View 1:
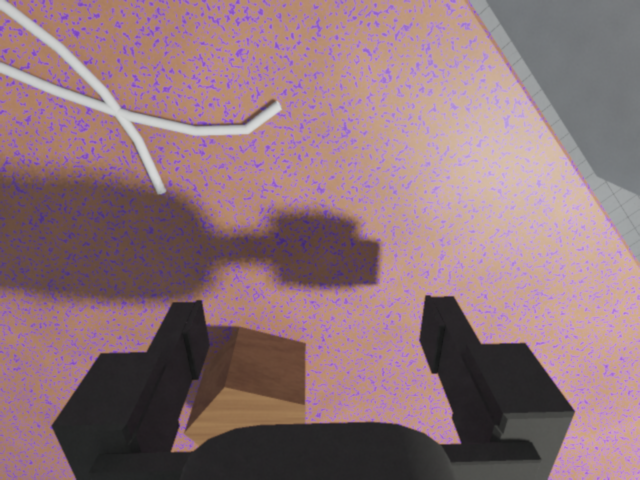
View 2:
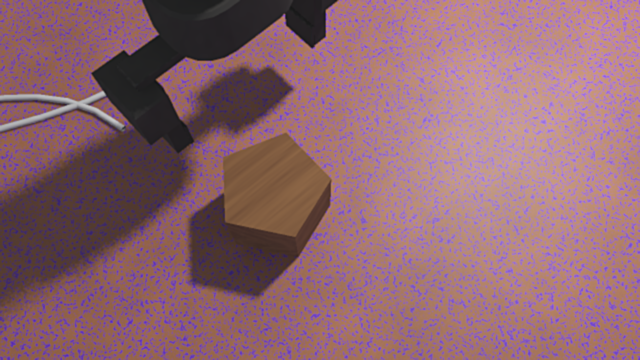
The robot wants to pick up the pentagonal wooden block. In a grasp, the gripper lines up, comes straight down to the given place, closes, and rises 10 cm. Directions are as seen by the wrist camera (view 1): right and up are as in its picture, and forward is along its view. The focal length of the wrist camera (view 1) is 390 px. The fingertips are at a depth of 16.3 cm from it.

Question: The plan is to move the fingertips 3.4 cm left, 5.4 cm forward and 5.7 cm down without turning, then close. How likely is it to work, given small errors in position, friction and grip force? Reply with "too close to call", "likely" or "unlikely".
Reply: likely
